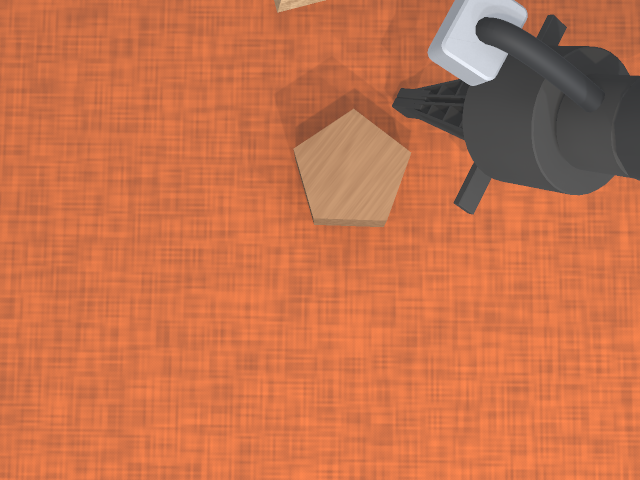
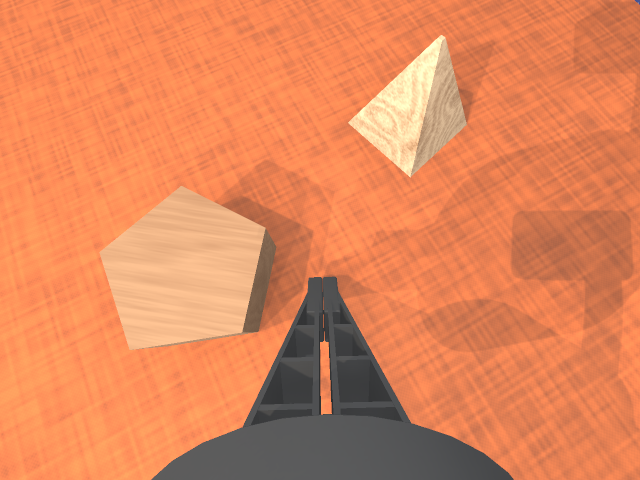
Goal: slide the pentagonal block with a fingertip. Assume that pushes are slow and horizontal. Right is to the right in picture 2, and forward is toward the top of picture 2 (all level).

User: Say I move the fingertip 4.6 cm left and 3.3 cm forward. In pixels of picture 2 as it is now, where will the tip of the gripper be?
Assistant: [245, 233]

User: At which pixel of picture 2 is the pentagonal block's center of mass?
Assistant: [198, 272]

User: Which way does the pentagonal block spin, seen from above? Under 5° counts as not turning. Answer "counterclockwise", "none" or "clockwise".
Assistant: counterclockwise
